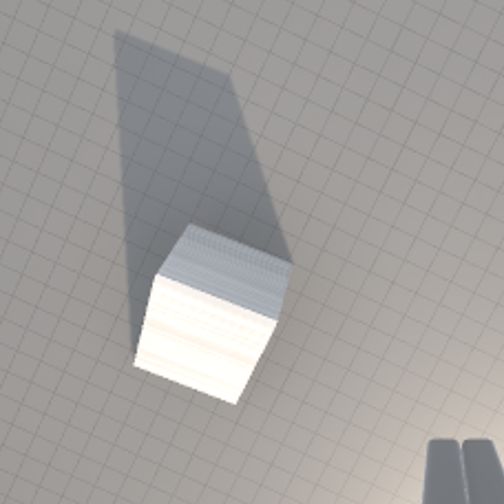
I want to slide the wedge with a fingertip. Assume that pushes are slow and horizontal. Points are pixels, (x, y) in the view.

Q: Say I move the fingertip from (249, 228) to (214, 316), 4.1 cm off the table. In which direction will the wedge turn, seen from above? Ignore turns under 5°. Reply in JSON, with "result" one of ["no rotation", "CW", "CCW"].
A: {"result": "no rotation"}

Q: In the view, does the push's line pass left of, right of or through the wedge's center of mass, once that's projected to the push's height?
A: Through it

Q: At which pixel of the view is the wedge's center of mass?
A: (213, 312)

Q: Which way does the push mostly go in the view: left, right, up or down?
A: down
